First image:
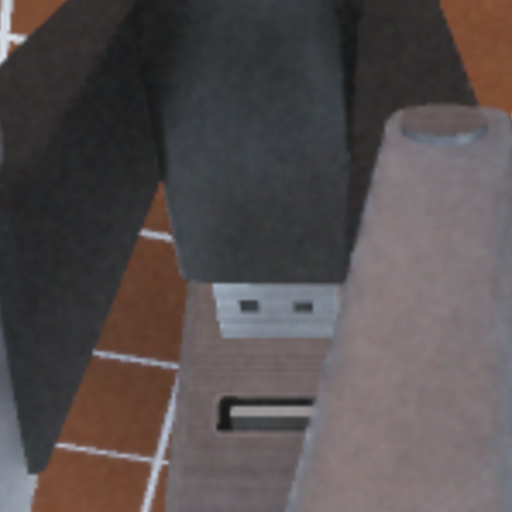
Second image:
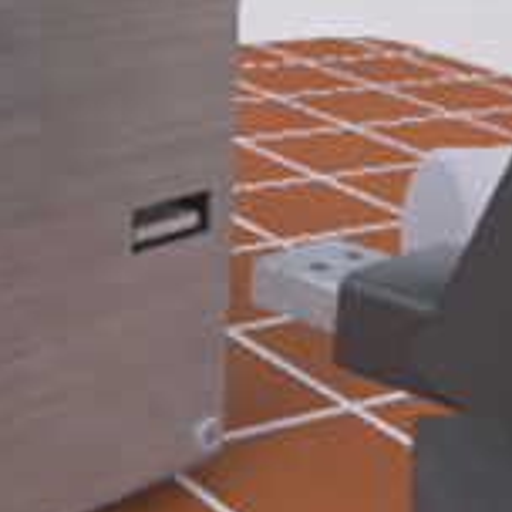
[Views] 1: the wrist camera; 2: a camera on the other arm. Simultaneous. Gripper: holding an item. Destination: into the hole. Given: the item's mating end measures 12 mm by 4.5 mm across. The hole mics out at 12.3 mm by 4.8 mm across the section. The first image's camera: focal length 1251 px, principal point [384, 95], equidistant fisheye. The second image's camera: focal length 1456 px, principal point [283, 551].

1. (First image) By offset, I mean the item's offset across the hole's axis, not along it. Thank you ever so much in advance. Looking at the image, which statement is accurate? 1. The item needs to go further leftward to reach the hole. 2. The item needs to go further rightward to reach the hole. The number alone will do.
1
